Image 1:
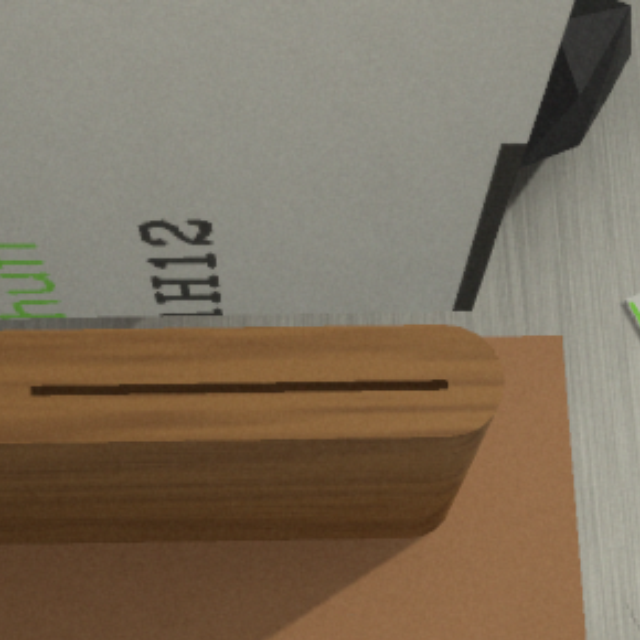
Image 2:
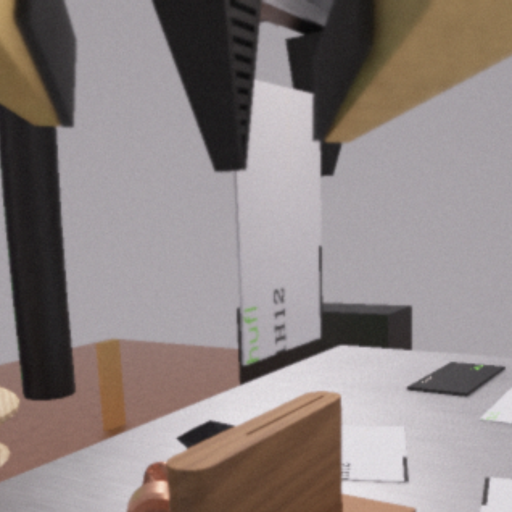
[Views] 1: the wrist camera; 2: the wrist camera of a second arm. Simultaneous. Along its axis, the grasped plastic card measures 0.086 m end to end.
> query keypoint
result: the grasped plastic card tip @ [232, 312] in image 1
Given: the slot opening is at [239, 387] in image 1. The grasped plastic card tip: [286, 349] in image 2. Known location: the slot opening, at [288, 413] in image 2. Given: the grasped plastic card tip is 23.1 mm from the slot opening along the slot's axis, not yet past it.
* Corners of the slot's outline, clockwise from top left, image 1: [37, 385], [440, 380], [440, 390], [36, 395]
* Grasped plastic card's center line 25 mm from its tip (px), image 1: [220, 198]
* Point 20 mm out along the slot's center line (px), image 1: [233, 324]
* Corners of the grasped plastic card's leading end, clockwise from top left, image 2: [245, 364], [319, 337], [321, 337], [247, 364]
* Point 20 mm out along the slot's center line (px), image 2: [286, 358]
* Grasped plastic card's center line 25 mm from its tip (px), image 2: [284, 277]
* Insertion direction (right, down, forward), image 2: [0.04, 0.97, 0.22]
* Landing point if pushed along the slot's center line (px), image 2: [288, 413]
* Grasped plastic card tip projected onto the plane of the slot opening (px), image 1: [239, 387]
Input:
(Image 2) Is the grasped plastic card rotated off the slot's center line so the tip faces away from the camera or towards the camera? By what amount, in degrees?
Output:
0°
